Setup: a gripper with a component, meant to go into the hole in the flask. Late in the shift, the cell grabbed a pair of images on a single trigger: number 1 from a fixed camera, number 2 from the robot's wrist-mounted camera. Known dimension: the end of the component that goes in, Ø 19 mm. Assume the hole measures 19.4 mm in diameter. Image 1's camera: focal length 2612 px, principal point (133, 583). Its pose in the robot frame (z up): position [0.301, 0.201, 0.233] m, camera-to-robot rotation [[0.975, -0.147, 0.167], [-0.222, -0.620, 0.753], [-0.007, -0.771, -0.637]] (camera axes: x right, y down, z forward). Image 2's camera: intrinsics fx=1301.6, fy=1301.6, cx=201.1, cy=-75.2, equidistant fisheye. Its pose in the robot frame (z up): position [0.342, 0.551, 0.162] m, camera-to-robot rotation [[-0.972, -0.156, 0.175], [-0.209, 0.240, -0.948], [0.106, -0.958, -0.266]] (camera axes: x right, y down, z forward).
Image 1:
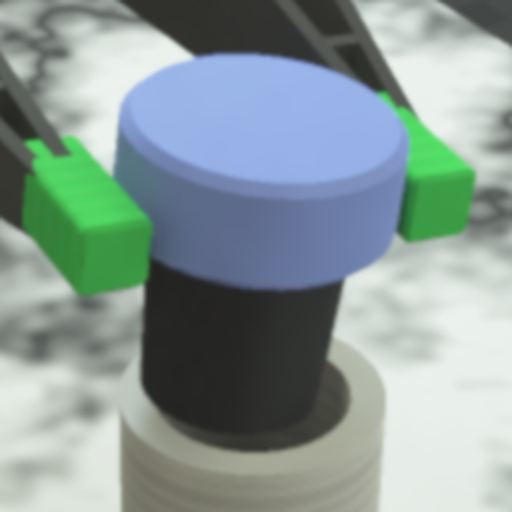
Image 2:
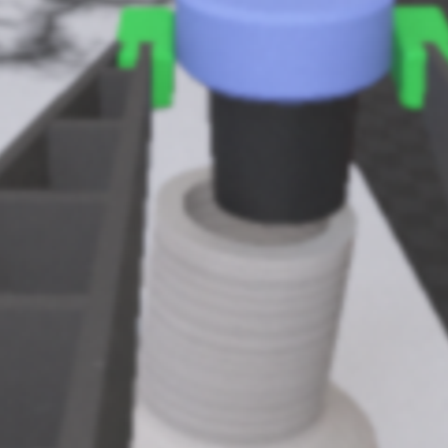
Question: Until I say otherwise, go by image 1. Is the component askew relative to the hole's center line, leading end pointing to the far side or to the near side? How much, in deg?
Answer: 2° to the near side

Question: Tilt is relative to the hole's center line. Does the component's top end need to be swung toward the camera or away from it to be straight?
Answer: The top end needs to be swung toward the camera.

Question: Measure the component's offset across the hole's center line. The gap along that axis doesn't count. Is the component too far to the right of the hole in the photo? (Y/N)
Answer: N

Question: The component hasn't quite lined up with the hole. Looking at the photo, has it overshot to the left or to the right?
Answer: It has overshot to the left.

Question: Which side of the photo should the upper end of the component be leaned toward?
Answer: The left.

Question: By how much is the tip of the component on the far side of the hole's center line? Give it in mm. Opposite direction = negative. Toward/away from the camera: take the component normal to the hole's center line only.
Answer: -2

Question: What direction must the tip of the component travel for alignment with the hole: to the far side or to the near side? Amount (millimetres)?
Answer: 2 mm to the far side
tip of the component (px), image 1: (229, 384)
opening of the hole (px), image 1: (252, 394)
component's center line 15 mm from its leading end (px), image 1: (247, 249)
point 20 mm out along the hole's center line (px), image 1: (257, 218)
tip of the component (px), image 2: (280, 194)
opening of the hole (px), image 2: (256, 209)
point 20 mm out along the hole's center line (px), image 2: (276, 66)
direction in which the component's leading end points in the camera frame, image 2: [0.00, 0.97, 0.26]
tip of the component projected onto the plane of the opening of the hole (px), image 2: (278, 209)
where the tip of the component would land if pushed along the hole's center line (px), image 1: (228, 402)
